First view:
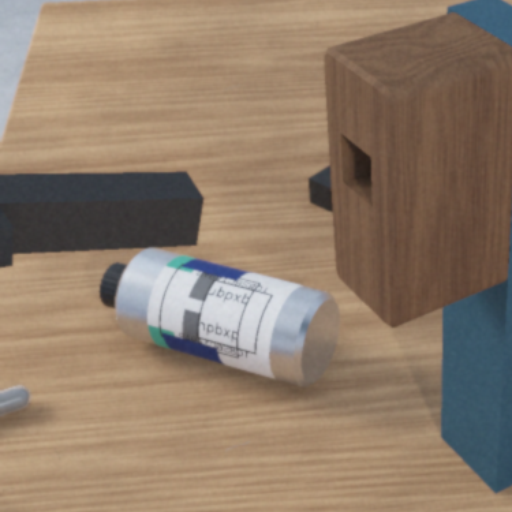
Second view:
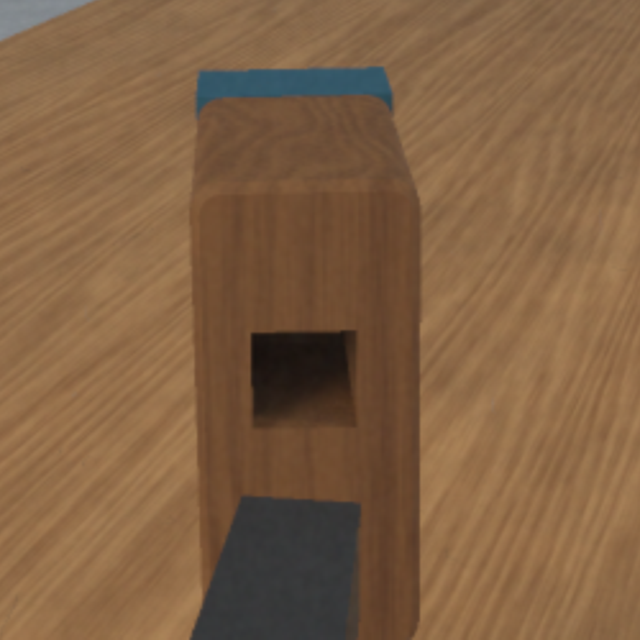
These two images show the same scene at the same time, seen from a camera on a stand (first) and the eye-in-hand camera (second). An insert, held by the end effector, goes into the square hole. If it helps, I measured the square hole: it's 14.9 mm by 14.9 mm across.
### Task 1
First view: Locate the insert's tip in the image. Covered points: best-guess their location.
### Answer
(191, 208)
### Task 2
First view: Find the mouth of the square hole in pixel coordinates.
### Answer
(356, 169)
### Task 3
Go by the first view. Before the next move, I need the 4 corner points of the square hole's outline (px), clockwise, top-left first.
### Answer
(340, 132), (370, 157), (372, 207), (342, 181)
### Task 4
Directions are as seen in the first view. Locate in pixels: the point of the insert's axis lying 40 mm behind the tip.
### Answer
(18, 213)
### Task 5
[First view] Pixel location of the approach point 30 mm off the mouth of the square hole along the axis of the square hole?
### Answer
(252, 205)
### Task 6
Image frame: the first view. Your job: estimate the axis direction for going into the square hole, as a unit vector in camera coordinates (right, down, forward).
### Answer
[0.83, -0.34, 0.44]
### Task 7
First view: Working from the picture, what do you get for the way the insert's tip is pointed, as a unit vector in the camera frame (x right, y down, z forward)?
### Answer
[0.86, -0.07, 0.51]
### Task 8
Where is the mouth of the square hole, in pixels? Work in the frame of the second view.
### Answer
(304, 380)
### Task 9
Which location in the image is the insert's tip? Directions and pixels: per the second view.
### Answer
(300, 559)
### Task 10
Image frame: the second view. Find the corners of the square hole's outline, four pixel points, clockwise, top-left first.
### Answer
(250, 332), (356, 330), (357, 427), (252, 429)
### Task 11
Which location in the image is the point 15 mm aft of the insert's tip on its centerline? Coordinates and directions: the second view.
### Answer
(287, 616)
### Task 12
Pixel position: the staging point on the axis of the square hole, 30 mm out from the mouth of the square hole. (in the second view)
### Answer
(315, 506)
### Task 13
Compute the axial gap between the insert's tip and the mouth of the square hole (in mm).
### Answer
45 mm
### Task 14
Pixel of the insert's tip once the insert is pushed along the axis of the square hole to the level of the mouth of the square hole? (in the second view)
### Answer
(286, 359)
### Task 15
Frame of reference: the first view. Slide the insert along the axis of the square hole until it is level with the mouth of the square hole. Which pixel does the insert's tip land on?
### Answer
(351, 155)
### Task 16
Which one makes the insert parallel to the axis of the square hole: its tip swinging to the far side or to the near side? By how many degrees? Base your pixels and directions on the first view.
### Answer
near side, 2.8°
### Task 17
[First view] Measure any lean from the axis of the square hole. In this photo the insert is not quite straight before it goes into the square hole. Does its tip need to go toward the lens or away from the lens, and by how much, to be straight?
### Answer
Toward the lens, 2.8°
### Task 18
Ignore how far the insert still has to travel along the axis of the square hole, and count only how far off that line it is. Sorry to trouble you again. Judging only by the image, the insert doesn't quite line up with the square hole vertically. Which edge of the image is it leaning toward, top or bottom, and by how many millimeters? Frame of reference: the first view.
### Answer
Top, 4 mm
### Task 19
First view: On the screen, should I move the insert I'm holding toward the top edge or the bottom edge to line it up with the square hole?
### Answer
bottom
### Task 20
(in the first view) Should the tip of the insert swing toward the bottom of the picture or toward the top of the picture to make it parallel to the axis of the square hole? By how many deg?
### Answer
up, 16.0°
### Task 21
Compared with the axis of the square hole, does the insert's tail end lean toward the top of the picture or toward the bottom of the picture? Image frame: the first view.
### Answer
up
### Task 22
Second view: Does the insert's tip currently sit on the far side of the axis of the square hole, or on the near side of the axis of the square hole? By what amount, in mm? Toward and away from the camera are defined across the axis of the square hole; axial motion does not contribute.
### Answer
near side, 3 mm
